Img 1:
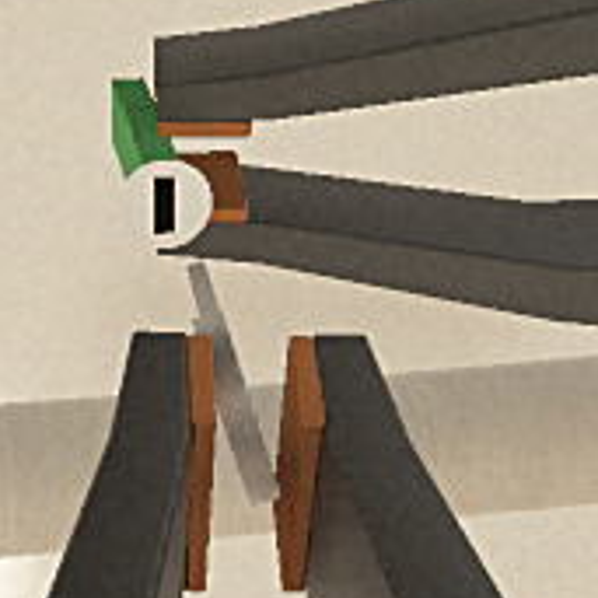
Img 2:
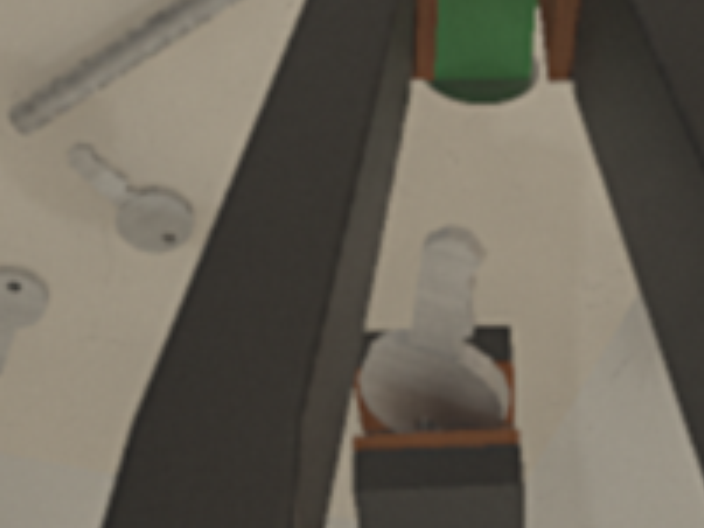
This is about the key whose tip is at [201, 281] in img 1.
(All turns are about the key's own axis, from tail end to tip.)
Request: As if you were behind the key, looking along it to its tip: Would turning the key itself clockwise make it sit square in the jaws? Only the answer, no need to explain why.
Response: Yes
